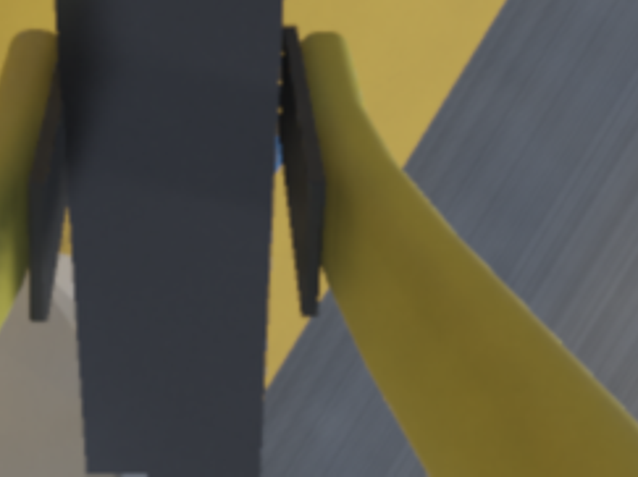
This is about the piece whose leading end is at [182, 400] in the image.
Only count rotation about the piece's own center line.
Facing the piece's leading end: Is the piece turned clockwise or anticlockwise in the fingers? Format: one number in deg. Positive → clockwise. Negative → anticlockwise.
-5

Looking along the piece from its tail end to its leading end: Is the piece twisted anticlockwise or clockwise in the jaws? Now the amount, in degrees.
5° clockwise

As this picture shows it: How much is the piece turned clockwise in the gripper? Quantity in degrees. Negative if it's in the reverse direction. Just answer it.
5

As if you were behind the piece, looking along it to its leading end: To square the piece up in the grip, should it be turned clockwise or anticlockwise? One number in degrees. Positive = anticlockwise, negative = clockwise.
5
